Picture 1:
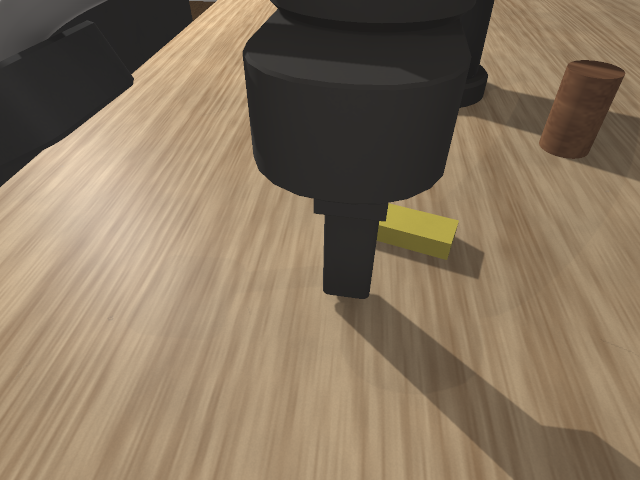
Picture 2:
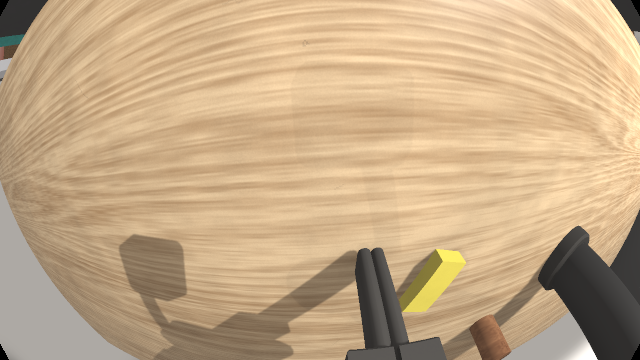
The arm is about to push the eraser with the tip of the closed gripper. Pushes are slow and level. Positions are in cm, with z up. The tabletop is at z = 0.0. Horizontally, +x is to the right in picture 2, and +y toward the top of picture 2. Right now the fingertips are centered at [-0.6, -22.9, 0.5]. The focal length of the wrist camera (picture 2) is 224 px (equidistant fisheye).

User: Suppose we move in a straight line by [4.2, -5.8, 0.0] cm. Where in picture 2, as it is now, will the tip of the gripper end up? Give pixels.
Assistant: [408, 306]

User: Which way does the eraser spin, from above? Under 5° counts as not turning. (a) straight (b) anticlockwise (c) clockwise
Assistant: b

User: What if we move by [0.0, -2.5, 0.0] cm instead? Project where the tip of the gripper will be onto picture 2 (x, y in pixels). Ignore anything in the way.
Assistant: [363, 286]

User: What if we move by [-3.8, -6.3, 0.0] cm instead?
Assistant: [307, 315]

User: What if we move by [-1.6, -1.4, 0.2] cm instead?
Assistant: [340, 278]
